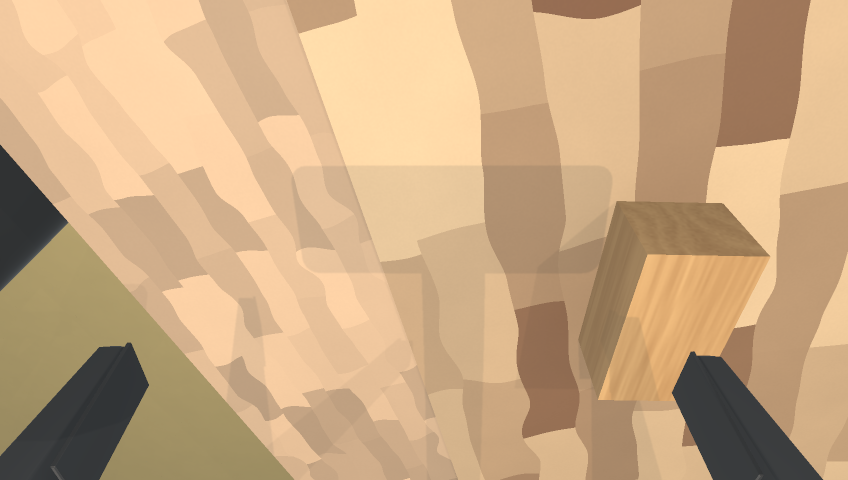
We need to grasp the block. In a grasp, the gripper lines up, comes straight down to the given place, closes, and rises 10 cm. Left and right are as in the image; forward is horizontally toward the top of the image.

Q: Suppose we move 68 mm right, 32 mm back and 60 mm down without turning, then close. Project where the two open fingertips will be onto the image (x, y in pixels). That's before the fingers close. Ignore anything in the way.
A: (474, 283) and (790, 289)

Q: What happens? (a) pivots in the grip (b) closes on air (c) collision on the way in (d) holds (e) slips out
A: d

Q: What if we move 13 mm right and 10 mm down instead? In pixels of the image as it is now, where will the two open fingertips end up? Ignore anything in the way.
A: (227, 326) and (725, 334)

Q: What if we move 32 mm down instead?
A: (200, 258) and (626, 266)
